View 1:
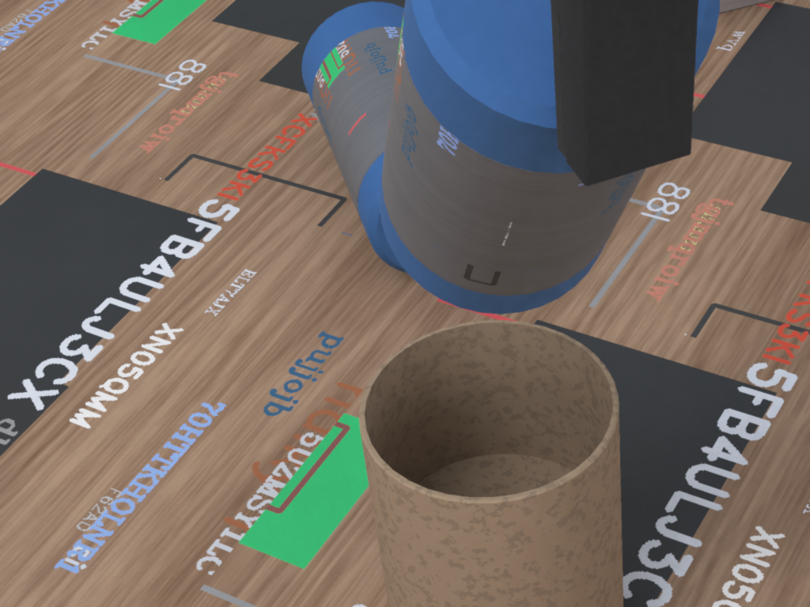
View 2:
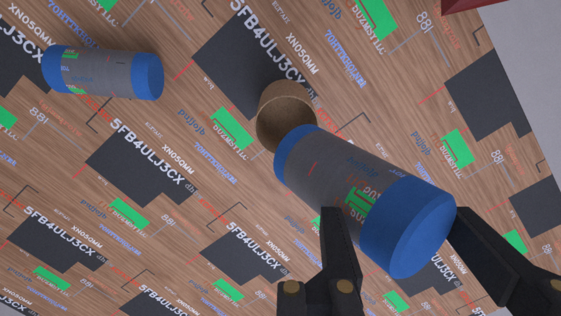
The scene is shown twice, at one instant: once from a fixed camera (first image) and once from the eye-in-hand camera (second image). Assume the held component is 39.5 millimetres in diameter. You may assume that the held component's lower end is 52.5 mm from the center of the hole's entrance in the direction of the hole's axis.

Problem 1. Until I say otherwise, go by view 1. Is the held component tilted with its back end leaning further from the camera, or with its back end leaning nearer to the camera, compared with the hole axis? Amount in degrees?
Nearer, 33 degrees
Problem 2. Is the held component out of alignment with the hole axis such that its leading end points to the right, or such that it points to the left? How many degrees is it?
Left, 8 degrees
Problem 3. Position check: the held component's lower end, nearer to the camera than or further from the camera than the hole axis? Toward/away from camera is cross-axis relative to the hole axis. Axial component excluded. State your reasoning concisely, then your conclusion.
View 1: leading end at (494, 206), hole at (487, 405)
View 2: leading end at (299, 154), hole at (286, 127)
Let g be the gap along the axis, d the offset away from view 1's camera, and s the offset to the right in view 1
s ≈ 4.2 mm
In view 1 it looks 33.6 mm out along the axis: 0.71 g + 0.7 d - 0.01 s = 33.6
In view 2 it looks 6.8 mm across the axis (right is positive): -0.92 d + 0.39 s = 6.8
Solving: g = 52.9 mm, d = -5.6 mm
Answer: Nearer
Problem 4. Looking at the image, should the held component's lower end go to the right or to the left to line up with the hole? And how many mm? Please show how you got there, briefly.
Leading end at (494, 206), hole at (487, 405)
Gap along the axis ≈ 52.5 mm
Pushed straight in, it lands at (511, 423)
Its miss has a component of 21.8 px to the right
Scale that way ≈ 5.22 px/mm
Offset = 21.8 / 5.22 = 4.2 mm
Answer: Left, 4.2 mm
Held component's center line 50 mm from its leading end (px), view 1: (532, 86)
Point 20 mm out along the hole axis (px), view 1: (480, 328)
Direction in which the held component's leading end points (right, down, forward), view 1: [-0.07, 0.30, 0.95]
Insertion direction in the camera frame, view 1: [0.09, 0.75, 0.65]
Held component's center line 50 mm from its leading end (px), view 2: (362, 196)
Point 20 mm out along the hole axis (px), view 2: (287, 137)
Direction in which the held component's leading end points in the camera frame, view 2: [-0.55, -0.41, 0.73]
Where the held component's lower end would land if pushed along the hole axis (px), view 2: (295, 125)
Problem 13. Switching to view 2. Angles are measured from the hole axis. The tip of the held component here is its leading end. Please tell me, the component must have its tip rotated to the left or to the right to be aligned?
To the right.
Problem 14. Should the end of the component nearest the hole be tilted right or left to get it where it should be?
right
